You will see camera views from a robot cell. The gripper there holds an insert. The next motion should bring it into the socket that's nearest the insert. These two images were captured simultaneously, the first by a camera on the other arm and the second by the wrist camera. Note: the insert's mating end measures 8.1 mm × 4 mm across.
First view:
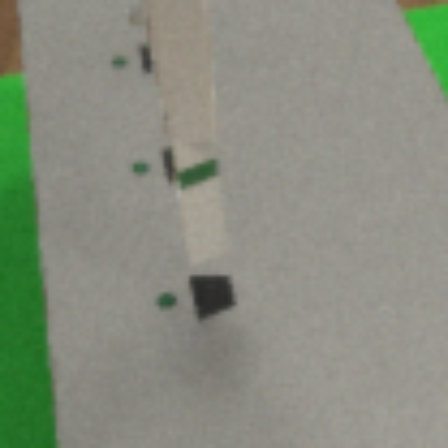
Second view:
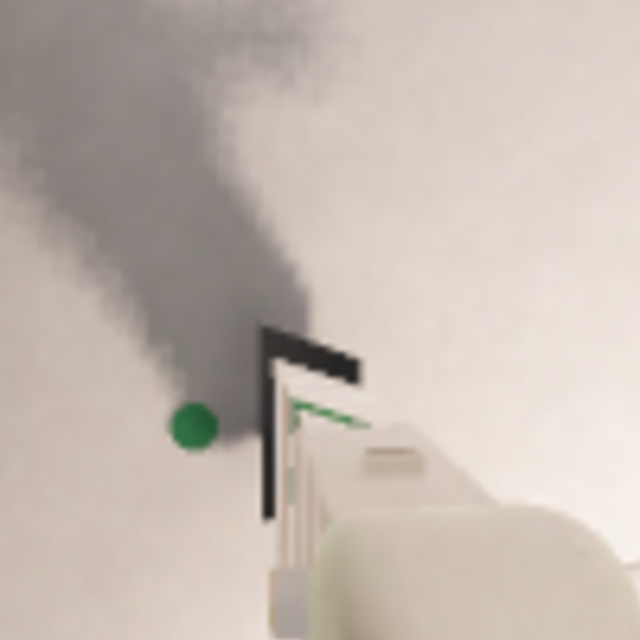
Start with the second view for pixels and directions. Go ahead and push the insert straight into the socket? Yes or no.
Yes. It's lined up and straight, so guide it straight in.
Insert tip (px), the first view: [205, 242]
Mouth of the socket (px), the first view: [213, 294]
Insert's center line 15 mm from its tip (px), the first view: [188, 117]
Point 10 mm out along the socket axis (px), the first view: [202, 215]
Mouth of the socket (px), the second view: [311, 421]
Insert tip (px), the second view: [323, 454]
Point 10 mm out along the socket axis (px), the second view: [331, 467]
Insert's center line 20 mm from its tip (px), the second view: [371, 556]
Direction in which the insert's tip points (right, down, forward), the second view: [-0.12, -0.02, 0.99]
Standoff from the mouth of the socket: 7 mm
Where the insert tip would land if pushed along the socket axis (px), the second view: [309, 424]
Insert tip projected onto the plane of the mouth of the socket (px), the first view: [212, 294]
